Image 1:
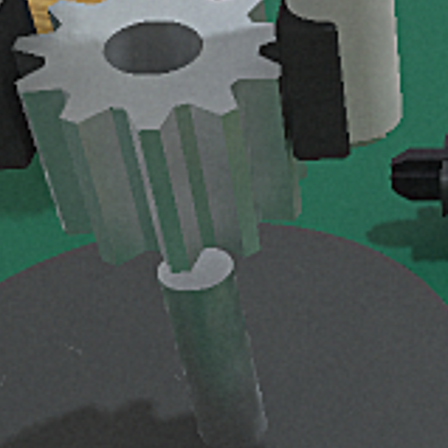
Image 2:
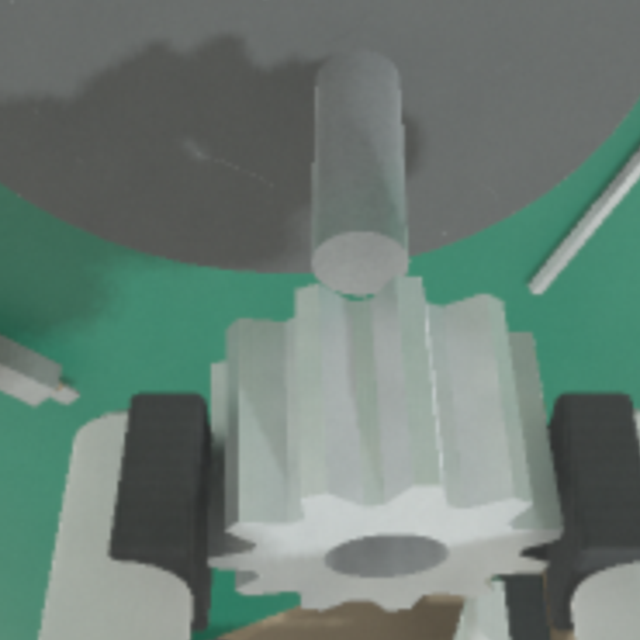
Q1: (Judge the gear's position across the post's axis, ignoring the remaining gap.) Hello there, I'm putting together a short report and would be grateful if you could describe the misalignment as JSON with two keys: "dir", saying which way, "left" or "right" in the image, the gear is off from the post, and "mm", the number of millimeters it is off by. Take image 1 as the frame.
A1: {"dir": "right", "mm": 1.0}
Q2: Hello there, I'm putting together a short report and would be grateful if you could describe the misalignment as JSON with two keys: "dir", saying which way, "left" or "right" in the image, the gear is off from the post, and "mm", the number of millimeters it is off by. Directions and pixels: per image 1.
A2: {"dir": "right", "mm": 1.0}
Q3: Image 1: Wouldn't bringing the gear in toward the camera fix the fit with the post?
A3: No
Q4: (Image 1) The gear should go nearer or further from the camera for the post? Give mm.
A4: Further, 1.4 mm.
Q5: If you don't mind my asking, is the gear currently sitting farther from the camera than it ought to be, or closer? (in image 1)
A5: closer
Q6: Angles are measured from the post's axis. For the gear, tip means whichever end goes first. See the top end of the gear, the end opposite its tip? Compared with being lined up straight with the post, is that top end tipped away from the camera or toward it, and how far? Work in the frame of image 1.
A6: Toward the camera, 6.7 degrees.
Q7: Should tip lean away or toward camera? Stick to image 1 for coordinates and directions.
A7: toward
